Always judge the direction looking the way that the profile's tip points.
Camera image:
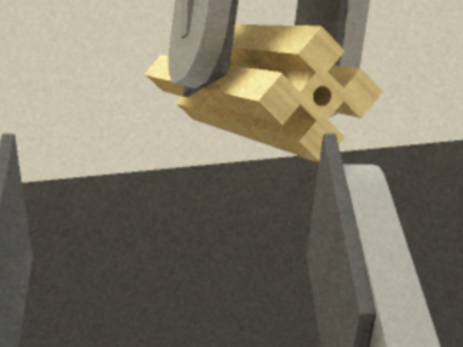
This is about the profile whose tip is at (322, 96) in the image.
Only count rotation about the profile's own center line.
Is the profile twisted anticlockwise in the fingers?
Yes

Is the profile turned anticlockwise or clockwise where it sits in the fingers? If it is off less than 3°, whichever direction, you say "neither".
Anticlockwise
